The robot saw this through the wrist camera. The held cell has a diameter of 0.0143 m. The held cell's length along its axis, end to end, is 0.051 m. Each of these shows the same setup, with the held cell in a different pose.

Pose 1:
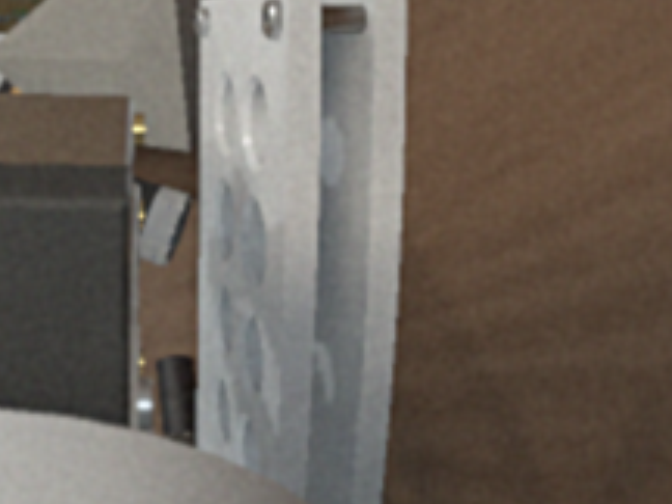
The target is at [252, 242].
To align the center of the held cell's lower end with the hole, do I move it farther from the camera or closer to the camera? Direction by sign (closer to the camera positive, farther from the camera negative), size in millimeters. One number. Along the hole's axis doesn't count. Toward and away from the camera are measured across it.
4.0
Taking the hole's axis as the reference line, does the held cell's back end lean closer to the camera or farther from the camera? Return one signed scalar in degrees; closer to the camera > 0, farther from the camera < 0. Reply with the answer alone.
-18
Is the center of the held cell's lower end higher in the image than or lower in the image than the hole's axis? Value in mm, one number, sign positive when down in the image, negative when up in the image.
-2.7
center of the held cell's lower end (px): [179, 231]

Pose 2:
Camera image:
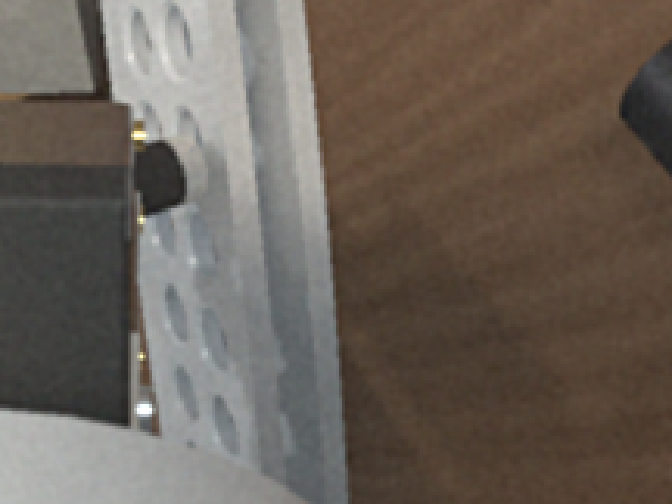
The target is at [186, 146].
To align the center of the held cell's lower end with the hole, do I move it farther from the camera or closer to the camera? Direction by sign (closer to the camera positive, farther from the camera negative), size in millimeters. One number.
-6.7
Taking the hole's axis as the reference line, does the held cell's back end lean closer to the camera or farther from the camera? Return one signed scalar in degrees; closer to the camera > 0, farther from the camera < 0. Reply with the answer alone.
9
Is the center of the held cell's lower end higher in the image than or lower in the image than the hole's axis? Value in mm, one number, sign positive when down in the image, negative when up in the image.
4.4
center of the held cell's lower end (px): [189, 167]

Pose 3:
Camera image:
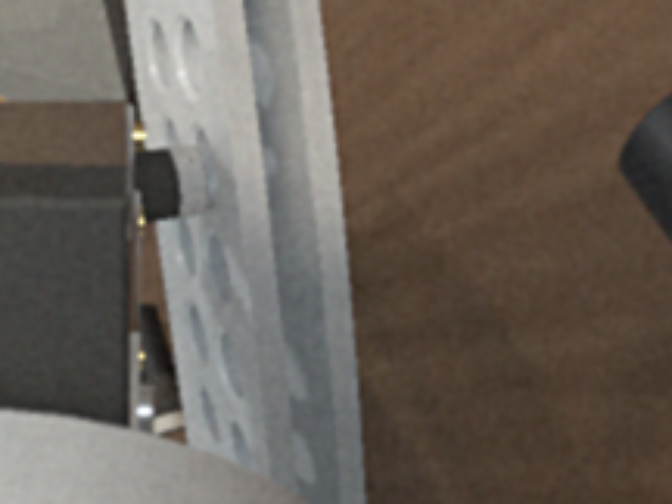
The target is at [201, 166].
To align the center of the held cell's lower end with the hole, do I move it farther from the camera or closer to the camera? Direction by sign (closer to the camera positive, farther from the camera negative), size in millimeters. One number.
-4.0
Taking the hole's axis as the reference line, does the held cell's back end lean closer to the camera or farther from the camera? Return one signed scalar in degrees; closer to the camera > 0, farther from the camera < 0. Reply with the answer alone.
1
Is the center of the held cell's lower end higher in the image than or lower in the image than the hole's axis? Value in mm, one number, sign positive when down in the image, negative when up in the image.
2.3
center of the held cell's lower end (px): [196, 179]

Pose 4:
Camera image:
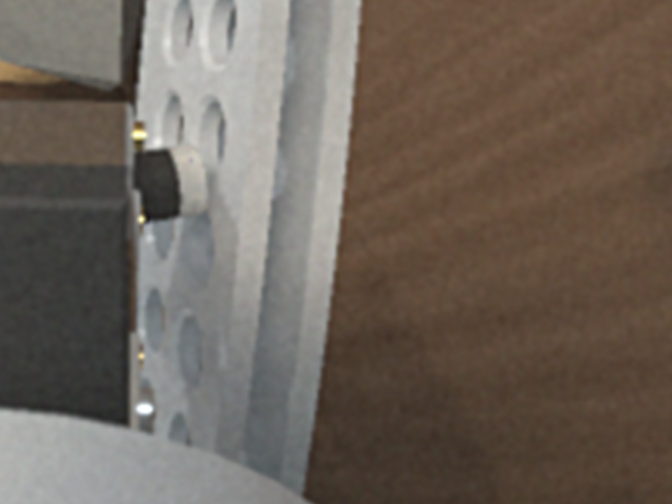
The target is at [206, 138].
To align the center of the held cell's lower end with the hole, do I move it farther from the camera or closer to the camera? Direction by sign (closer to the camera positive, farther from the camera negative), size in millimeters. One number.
-0.7
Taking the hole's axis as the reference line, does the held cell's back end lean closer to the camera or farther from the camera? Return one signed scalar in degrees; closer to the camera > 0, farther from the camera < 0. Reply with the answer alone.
-4
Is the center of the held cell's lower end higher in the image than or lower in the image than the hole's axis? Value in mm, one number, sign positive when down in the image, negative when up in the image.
8.2
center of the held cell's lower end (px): [196, 179]

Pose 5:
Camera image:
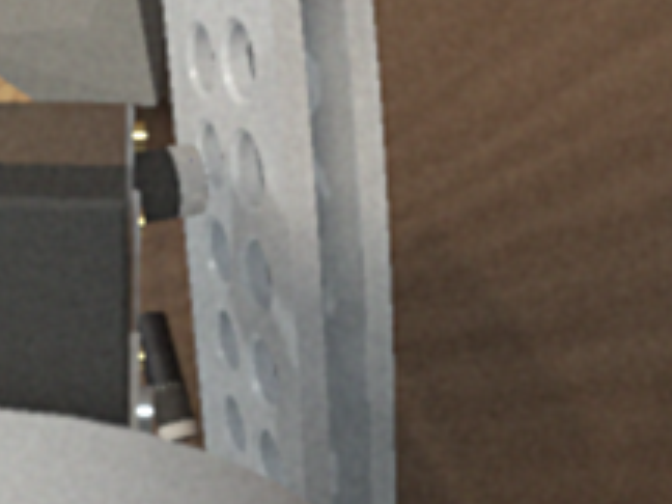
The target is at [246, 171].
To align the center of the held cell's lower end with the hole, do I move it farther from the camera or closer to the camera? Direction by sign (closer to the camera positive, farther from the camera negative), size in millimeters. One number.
0.0
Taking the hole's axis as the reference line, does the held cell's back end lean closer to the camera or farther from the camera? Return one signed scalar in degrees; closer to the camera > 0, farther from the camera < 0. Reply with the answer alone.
0
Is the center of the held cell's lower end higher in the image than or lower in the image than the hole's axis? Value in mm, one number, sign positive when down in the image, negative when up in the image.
0.0
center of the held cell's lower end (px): [196, 179]

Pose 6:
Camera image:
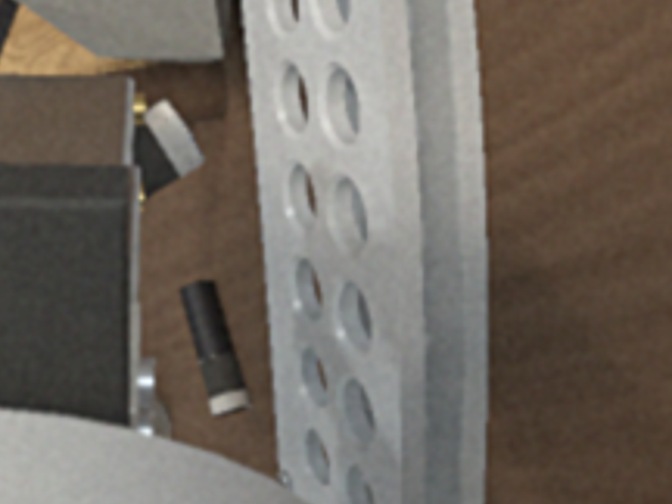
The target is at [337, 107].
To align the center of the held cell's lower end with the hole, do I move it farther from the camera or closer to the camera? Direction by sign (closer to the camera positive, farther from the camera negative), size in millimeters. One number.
5.0
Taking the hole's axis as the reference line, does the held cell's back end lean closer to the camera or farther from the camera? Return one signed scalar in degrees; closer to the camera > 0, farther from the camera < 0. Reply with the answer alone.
-14
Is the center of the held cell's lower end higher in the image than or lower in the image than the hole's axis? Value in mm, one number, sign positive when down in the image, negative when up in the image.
0.3
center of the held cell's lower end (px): [186, 130]

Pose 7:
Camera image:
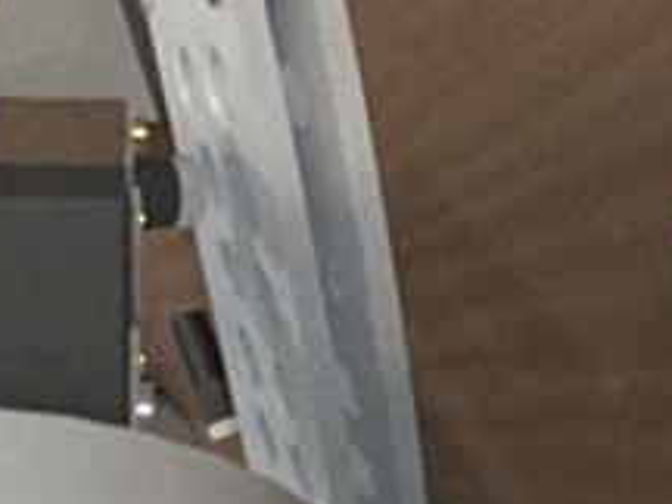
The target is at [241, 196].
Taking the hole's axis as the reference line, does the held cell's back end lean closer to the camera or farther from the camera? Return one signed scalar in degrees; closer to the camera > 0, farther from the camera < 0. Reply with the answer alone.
9
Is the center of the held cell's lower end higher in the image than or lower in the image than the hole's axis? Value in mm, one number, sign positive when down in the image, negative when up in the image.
-3.5
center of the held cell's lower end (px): [195, 191]
